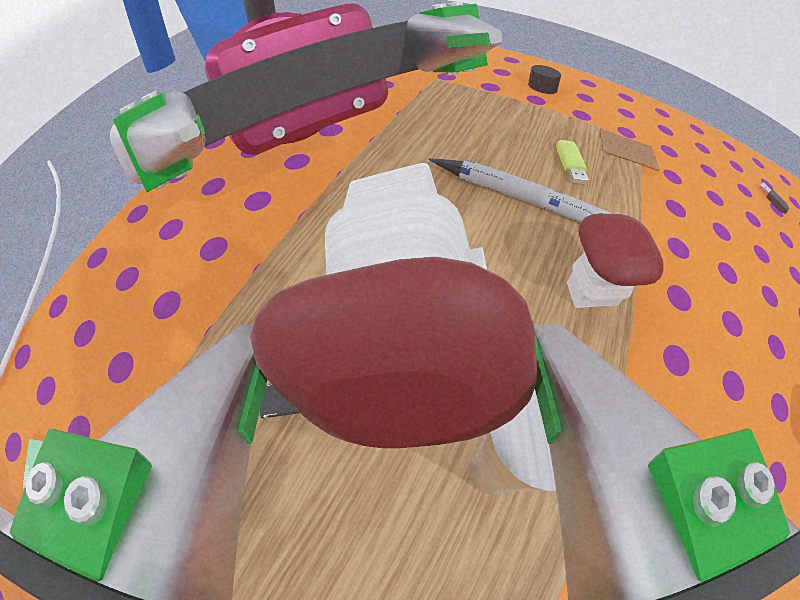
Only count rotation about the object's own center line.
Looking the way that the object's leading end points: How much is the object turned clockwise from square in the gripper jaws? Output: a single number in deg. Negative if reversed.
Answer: -17
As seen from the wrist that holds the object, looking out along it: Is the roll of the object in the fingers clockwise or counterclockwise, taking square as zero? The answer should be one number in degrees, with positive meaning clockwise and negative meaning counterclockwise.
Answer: -17
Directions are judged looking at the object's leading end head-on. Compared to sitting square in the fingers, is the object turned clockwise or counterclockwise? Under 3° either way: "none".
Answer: clockwise
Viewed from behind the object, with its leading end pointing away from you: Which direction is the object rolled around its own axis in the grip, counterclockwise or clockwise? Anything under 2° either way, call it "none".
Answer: counterclockwise
